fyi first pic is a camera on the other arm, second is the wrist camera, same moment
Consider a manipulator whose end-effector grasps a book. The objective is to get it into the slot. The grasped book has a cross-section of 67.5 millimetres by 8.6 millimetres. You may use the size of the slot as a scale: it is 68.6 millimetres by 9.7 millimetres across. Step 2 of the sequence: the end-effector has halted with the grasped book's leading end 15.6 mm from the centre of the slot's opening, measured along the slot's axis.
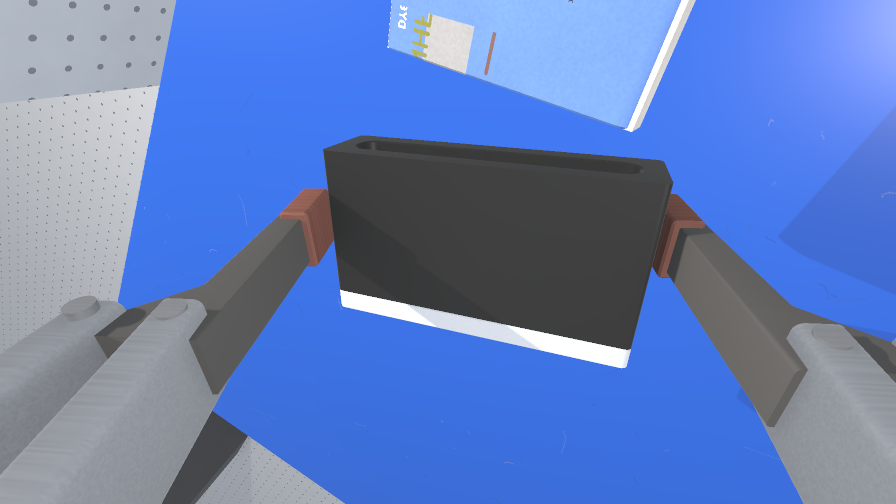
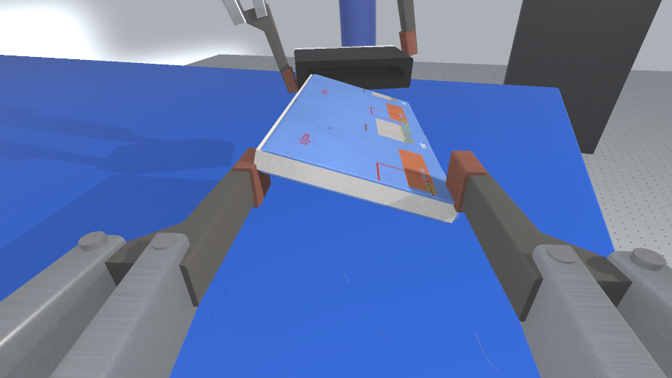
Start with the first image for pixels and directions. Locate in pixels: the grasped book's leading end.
(498, 82)

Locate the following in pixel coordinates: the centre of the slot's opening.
(486, 155)

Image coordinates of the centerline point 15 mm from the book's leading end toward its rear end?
(514, 11)

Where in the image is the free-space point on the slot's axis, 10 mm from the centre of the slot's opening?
(489, 111)

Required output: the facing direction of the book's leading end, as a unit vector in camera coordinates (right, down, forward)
[-0.18, 0.81, 0.56]

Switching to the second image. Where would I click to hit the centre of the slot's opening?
(355, 75)

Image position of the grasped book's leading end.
(359, 94)

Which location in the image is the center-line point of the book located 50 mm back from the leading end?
(359, 117)

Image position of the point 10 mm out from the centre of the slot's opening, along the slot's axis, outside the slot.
(358, 79)

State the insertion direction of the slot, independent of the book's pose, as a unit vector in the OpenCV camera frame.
[-0.14, -0.56, 0.82]

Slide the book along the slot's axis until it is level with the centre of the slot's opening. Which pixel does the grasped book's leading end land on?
(355, 87)

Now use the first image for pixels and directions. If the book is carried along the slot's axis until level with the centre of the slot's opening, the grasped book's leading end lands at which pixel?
(494, 147)

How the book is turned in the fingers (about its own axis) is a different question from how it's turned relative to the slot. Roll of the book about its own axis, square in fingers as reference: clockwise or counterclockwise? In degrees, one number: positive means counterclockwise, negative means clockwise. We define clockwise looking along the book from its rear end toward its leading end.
-16

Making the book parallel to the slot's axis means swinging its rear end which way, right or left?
left

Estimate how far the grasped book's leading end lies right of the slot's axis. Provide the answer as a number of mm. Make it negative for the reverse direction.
1.7

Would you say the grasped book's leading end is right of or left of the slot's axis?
right

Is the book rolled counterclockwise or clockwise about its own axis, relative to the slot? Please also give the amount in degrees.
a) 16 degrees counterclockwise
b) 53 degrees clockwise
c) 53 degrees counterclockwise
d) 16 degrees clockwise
d

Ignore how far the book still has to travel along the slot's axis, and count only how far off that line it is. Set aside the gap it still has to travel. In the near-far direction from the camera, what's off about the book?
It's too far from the camera.

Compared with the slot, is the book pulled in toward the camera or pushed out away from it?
Pushed out

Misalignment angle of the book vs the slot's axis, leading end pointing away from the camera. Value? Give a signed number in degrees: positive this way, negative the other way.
7

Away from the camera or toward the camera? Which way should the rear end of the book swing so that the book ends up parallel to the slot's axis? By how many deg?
away, 7 degrees
